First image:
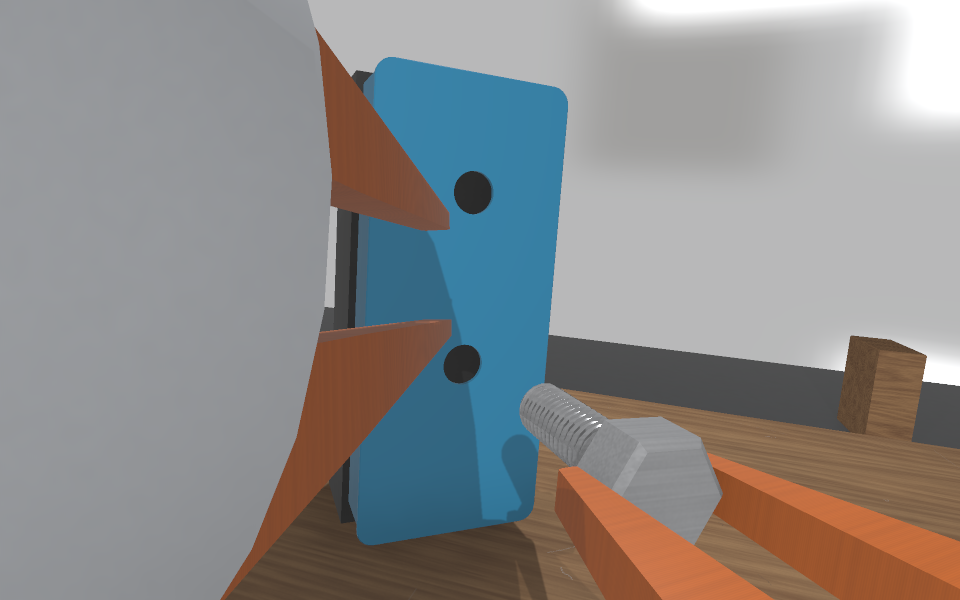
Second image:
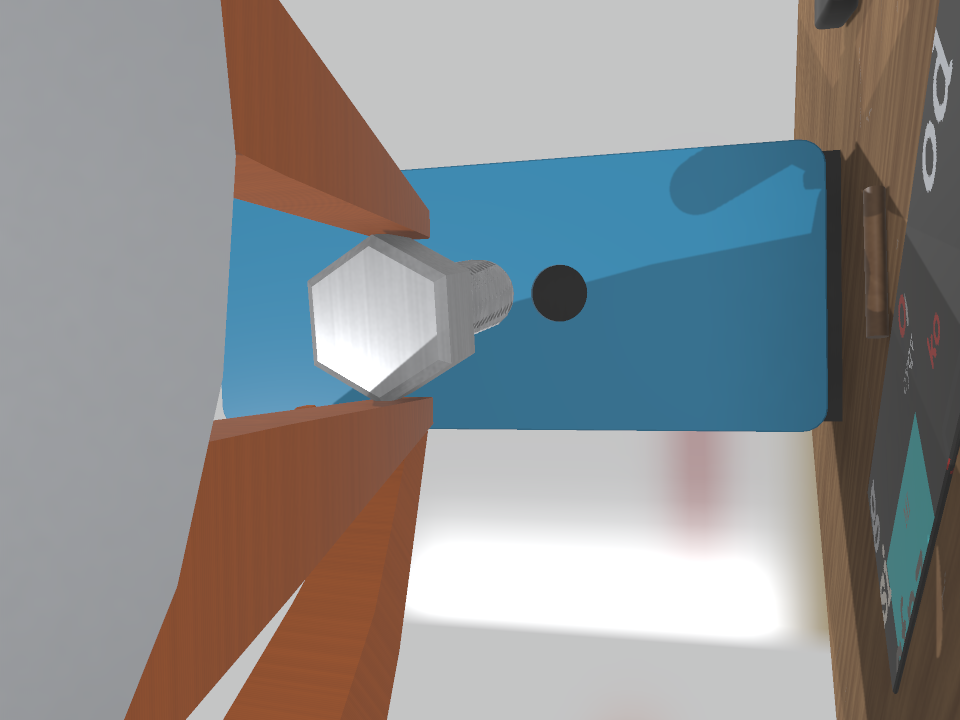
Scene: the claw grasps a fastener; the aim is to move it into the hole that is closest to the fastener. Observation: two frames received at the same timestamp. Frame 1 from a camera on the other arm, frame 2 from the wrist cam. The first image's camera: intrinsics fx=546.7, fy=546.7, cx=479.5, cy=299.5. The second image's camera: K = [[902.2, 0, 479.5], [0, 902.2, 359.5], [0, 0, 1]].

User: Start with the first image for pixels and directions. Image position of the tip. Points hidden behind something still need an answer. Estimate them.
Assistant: (542, 407)
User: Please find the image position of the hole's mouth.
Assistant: (462, 364)
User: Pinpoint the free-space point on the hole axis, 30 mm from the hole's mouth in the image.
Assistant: (492, 386)
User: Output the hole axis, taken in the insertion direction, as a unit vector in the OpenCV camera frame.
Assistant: [-0.39, -0.15, 0.91]
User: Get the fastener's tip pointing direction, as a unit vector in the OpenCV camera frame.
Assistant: [-0.31, -0.13, 0.94]
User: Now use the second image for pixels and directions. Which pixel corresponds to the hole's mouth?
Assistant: (558, 293)
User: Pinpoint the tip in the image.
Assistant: (481, 293)
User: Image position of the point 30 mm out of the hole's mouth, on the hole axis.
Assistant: (537, 292)
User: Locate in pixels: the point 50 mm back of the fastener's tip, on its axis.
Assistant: (397, 316)
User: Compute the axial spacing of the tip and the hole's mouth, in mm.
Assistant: 67.2 mm
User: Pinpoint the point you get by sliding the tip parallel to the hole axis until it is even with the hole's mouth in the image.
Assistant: (543, 295)
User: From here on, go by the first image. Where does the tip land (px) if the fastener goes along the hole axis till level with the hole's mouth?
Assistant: (462, 353)
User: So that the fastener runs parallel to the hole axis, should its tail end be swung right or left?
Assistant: Right
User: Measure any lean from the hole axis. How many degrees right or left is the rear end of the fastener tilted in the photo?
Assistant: 4.7° left.
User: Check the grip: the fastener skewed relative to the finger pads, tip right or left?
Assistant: Right
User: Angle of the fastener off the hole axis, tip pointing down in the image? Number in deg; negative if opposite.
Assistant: 1.7
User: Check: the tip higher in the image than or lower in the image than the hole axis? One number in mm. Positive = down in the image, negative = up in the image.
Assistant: -4.6
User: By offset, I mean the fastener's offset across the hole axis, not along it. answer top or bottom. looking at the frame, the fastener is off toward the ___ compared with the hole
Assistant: top
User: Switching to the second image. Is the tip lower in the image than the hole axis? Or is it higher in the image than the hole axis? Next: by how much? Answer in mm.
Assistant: Lower, 0.5 mm
